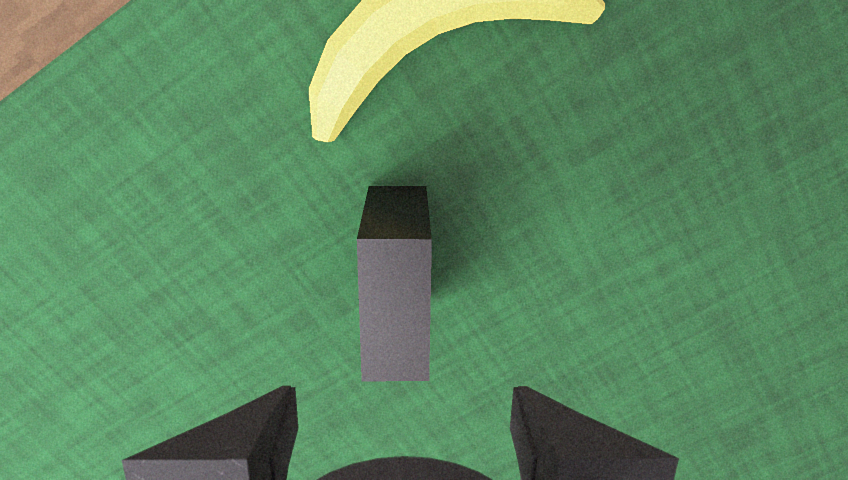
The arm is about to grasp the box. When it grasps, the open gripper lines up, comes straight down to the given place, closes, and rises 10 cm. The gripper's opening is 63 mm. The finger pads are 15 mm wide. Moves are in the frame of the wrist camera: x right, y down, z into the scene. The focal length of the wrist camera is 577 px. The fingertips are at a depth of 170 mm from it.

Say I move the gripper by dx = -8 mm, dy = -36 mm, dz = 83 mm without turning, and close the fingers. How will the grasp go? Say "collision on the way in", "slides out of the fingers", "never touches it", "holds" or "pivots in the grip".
holds

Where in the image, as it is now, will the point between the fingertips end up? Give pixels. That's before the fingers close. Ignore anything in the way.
(393, 271)
